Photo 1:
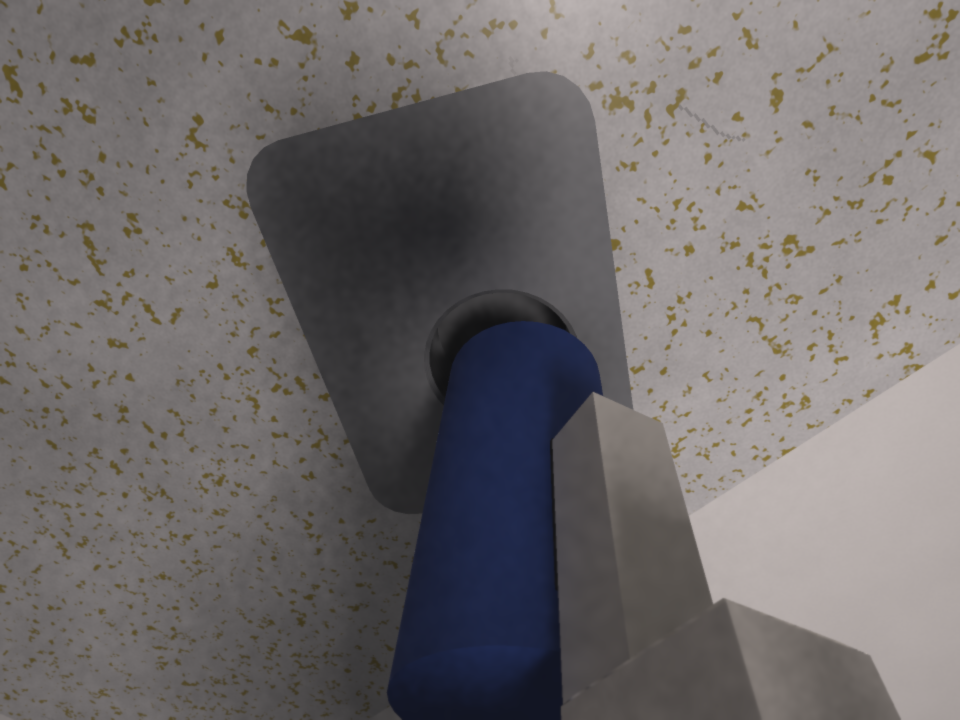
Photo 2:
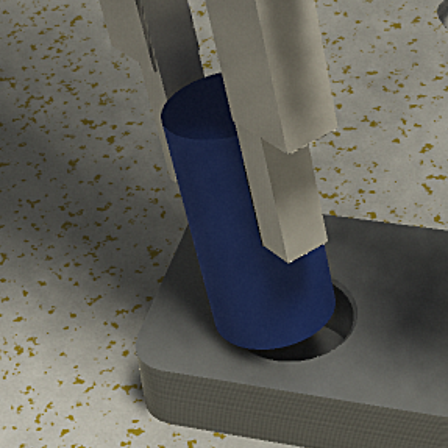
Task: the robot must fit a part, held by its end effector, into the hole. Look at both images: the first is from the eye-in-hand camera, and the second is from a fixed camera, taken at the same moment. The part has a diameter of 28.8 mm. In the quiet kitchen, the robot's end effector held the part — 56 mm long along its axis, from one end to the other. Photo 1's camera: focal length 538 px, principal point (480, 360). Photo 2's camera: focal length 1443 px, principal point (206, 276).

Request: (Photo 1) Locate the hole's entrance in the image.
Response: (502, 363)
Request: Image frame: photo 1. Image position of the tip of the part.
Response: (524, 384)
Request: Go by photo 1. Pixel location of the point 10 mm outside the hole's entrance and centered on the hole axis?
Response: (502, 388)
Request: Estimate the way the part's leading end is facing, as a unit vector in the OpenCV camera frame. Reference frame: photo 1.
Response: [0.08, -0.60, 0.80]
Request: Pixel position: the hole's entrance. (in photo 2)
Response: (292, 313)
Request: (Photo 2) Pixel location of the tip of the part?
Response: (274, 309)
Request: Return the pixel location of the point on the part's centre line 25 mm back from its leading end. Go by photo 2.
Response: (254, 223)
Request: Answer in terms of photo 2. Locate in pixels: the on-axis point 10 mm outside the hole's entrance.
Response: (290, 283)
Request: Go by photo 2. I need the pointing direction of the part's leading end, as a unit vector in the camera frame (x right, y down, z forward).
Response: [0.21, 0.79, 0.57]
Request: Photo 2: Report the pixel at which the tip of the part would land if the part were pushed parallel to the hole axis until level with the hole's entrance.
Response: (275, 322)
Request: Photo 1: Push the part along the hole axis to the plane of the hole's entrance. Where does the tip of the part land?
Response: (523, 373)
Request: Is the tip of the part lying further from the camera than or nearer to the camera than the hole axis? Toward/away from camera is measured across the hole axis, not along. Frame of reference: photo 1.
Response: Further
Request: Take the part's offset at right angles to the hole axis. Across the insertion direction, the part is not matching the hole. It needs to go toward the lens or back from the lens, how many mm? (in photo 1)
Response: Toward the lens, 2.4 mm.
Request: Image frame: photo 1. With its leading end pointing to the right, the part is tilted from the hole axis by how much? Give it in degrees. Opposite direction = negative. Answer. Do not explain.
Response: 3
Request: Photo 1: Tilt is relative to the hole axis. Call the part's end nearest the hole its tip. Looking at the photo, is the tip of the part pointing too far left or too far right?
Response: It's pointing too far right.
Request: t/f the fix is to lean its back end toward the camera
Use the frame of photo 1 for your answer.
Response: true
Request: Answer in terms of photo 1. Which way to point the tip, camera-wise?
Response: Away from the camera.
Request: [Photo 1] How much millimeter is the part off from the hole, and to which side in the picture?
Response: 4.1 mm to the right
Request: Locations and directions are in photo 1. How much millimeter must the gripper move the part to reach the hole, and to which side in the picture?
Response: 4.1 mm to the left
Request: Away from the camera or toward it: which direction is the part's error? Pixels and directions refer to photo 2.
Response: Toward the camera.
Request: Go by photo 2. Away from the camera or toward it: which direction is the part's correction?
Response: Away from the camera.
